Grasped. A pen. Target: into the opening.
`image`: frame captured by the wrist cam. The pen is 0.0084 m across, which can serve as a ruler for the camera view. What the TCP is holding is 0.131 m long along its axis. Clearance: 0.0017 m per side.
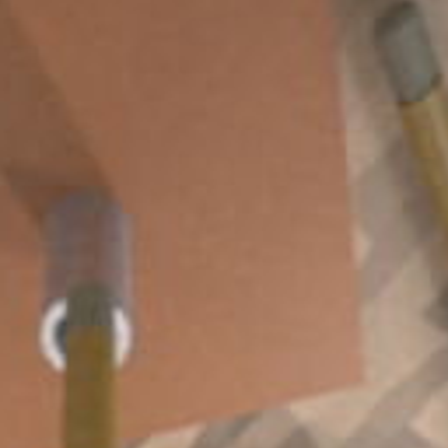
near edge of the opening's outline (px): (85, 309)
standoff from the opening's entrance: 1.45 cm
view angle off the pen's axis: 33°
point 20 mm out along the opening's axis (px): (81, 410)
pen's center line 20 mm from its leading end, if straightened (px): (87, 380)
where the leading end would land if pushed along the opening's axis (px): (92, 249)
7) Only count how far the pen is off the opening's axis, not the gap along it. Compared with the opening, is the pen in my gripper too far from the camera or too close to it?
It's too close to the camera.
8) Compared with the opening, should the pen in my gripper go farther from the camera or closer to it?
It should go farther from the camera.
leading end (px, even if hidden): (90, 301)
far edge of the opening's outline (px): (83, 367)
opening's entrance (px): (84, 339)
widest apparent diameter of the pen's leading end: 39 px
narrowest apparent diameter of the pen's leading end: 37 px
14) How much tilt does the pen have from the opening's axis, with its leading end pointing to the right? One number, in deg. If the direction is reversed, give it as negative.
-1
